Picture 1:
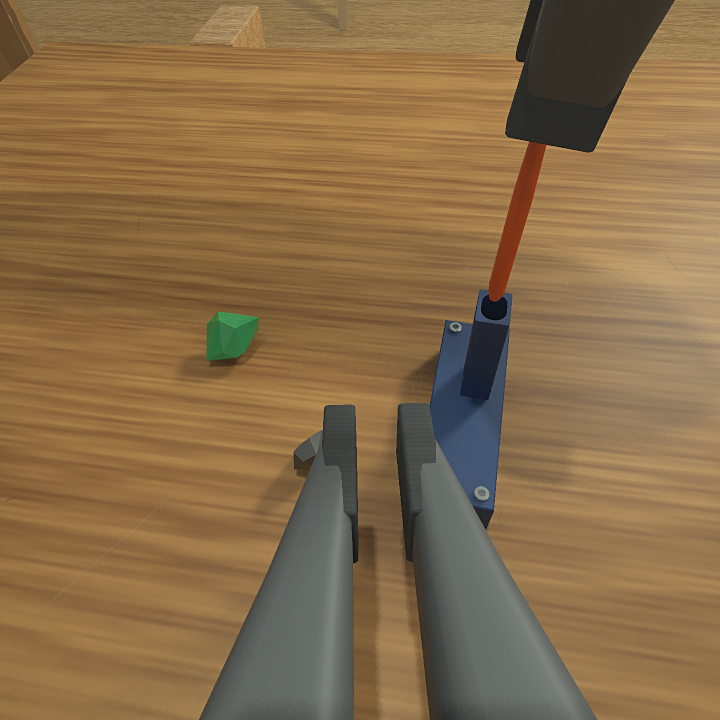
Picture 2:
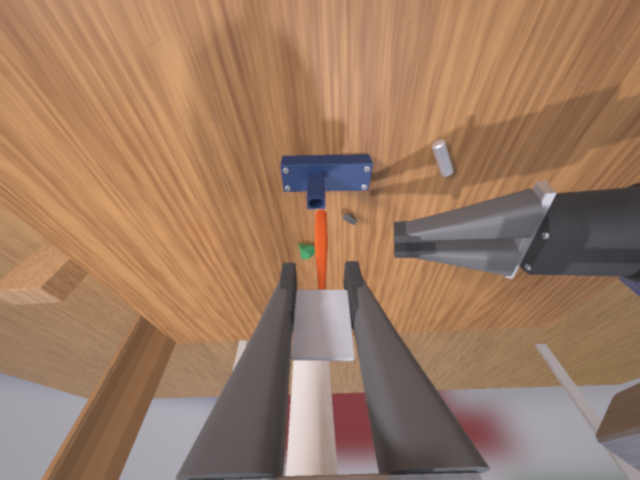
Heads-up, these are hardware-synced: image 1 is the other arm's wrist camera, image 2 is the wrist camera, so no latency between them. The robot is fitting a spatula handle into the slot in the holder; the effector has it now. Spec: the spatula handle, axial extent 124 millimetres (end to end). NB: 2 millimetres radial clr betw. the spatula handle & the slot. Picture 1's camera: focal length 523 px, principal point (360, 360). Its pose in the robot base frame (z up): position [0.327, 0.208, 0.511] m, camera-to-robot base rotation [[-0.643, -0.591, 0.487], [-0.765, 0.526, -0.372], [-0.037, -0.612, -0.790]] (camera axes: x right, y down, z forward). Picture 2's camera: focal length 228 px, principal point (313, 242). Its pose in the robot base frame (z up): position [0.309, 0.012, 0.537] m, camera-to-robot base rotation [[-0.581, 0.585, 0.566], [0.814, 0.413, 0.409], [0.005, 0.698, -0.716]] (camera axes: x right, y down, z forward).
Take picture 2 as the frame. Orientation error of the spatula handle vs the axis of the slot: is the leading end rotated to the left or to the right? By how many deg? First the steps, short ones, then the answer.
Leading end at (321, 211)
50 mm back along its center line: (321, 250)
If it were straight, that would be at (323, 252)
The difference has a component of 1.7 px to the left
At about 1.39 px/mm, that's 1.7 / 1.39 = 1.2 mm
Its tail end leans asin(1.2 / 50) = 1° that way, so its leading end points to the right
=> 1° right
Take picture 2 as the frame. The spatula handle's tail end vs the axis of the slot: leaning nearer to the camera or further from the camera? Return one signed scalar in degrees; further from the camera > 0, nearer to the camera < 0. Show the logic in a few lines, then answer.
If it were straight, the spatula handle would be seen about 36° from end-on
It's seen about 34° from end-on
Its tail end leans 36 - 34 = 2° nearer to the camera, so its leading end points further from the camera
=> -2
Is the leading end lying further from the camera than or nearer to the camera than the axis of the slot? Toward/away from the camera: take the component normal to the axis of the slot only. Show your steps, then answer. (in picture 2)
Picture 2: leading end at (321, 211), slot at (316, 203)
Picture 1: leading end at (494, 295), slot at (494, 306)
Let g be the gap along the axis, d the offset away from picture 2's camera, and s the offset to the right in picture 2
s ≈ 4.1 mm
In picture 2 it looks 6.7 mm out along the axis: 0.57 g + 0.82 d - 0.01 s = 6.7
In picture 1 it looks 3.9 mm out along the axis: 0.7 g - 0.08 d - 0.71 s = 3.9
Solving: g = 9.9 mm, d = 1.3 mm
=> further
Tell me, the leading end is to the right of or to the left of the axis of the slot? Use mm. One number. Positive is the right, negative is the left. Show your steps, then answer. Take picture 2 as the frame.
Leading end at (321, 211), slot at (316, 203)
Gap along the axis ≈ 9.9 mm
Pushed straight in, it lands at (320, 204)
Its miss has a component of 4.5 px to the right
Scale that way ≈ 1.1 px/mm
Offset = 4.5 / 1.1 = 4.1 mm
=> 4.1
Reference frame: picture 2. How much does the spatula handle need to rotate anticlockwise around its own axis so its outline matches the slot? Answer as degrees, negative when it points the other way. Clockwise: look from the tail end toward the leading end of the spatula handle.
0
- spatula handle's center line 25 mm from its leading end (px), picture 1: (510, 240)
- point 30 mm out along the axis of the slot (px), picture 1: (509, 245)
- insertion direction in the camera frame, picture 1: [0.04, 0.61, 0.79]
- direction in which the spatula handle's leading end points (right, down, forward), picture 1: [0.00, 0.63, 0.78]
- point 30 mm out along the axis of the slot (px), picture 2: (316, 224)
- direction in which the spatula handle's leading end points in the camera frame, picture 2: [0.02, -0.67, 0.74]
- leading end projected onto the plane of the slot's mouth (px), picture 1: (490, 314)
